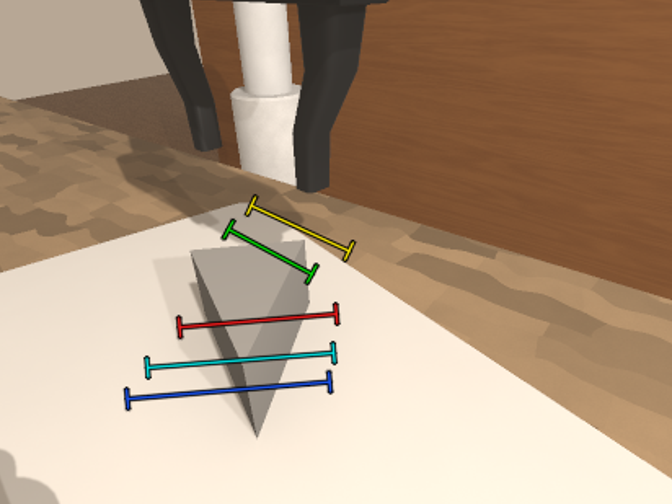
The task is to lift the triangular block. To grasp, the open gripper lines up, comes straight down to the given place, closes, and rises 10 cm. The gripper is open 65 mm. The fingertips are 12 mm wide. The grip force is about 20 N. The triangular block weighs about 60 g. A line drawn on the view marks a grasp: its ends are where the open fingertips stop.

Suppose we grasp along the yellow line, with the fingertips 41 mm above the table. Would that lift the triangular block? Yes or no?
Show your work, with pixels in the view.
Open fingertips: (251, 205) and (349, 251)
Way in: clear.
Between the pads: nothing. They close 6 mm short of it.
Answer: No
